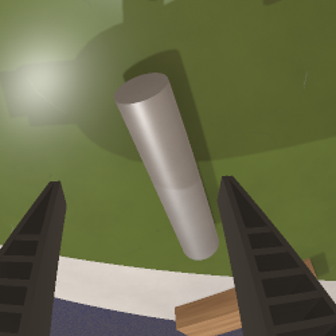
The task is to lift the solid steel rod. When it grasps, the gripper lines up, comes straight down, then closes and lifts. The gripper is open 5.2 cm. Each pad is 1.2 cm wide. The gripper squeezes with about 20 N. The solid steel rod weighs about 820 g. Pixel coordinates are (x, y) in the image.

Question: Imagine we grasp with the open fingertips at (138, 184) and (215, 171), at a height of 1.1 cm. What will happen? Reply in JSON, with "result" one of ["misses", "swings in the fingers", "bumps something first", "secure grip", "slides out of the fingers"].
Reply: {"result": "secure grip"}
